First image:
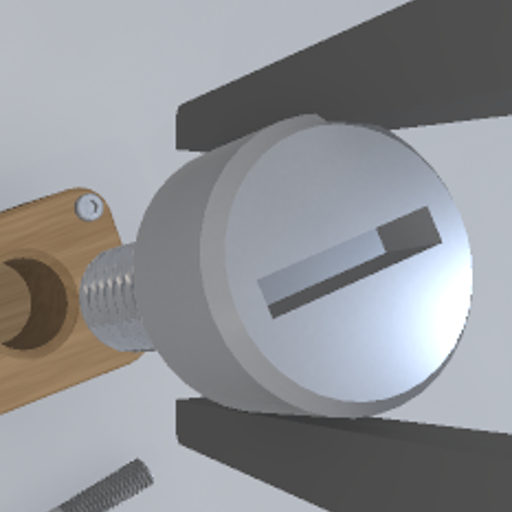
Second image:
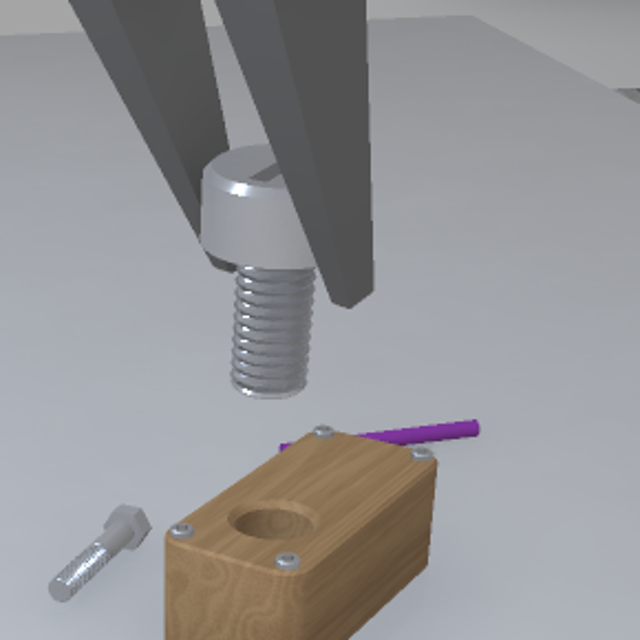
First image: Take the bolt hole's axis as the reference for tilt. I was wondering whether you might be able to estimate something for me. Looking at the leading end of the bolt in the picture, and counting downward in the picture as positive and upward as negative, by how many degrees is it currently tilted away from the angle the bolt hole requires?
+5°

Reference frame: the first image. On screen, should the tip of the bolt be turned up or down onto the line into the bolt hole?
up

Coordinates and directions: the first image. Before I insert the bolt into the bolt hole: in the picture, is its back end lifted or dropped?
Lifted

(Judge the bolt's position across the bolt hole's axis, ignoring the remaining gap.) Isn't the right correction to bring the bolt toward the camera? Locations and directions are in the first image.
Yes

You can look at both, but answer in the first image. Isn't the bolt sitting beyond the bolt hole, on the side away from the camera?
Yes

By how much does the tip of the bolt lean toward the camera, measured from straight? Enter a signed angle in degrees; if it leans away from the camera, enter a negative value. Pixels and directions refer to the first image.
2°

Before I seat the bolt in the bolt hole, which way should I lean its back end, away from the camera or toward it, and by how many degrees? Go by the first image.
Toward the camera, by 2 degrees.

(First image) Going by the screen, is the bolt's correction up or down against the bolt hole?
The correction is down on the screen.

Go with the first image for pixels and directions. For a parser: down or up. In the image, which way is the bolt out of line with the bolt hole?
up

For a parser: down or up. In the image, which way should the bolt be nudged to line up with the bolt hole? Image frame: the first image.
down
